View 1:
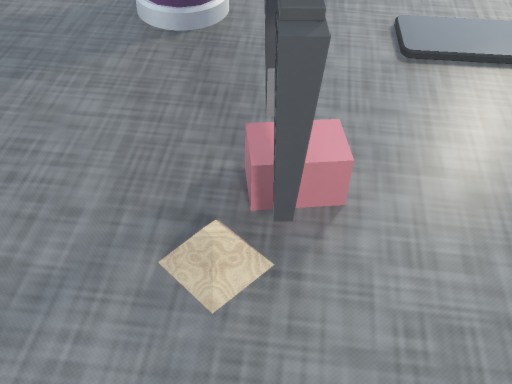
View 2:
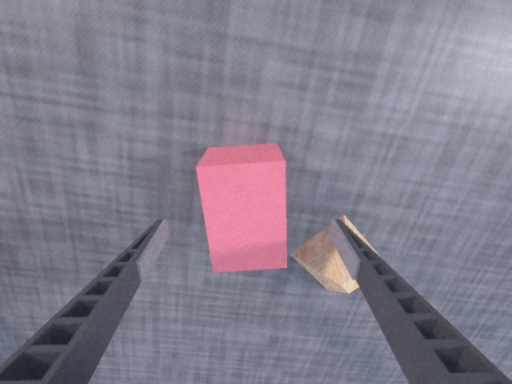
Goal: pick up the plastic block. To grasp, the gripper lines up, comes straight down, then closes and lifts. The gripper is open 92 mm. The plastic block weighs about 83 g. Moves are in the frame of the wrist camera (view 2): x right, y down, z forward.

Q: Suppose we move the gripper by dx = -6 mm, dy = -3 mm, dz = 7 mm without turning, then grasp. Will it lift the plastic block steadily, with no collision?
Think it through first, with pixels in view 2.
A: Open fingertips: (161, 221) and (316, 220)
Their height above the table: 16 mm
Way in: clear.
The fingers overlap it by 22 mm from their tips.
Width at the pads: 40 mm
Once gripped, the pads press on it head-on.
Weight: about 83 g
Center of mass: (246, 205), 12 mm horizontally from the middle of where it's gripped
The pads can hold that.
Answer: Yes

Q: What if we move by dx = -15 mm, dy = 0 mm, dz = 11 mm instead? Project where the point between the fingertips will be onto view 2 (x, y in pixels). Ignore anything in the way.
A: (226, 224)
